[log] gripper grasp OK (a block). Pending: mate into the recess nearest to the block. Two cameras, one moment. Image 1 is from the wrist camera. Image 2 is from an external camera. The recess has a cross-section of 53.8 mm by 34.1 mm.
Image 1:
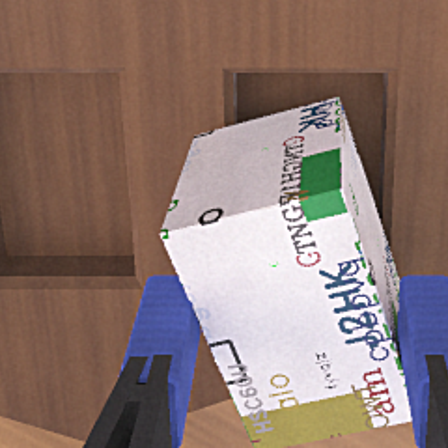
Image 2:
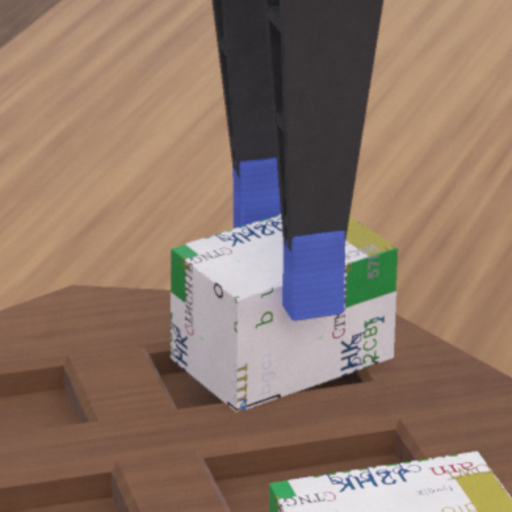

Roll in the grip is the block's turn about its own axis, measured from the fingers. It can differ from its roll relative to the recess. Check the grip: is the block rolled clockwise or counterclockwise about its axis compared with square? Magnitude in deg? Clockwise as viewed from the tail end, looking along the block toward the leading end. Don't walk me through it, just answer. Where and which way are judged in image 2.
Counterclockwise, 17.7 degrees
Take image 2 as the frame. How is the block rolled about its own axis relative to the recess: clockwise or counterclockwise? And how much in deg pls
Counterclockwise, 17.7 degrees
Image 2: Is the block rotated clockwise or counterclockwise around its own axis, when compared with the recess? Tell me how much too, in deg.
Counterclockwise, 17.7 degrees
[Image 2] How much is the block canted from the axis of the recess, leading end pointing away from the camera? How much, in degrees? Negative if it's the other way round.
2.2
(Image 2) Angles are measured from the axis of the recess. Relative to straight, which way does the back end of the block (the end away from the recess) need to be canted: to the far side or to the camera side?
Far side
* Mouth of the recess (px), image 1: (310, 184)
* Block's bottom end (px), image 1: (302, 215)
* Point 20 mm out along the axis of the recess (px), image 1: (311, 239)
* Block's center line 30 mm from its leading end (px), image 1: (297, 308)
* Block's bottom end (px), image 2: (282, 358)
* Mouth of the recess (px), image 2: (255, 362)
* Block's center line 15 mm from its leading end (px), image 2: (282, 312)
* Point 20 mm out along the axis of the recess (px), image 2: (255, 300)
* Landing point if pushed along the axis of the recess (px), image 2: (282, 362)
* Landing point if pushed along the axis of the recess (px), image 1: (302, 212)
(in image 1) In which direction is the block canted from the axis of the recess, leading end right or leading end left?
Right
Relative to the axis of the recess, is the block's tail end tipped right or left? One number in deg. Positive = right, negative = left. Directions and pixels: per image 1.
-2.3
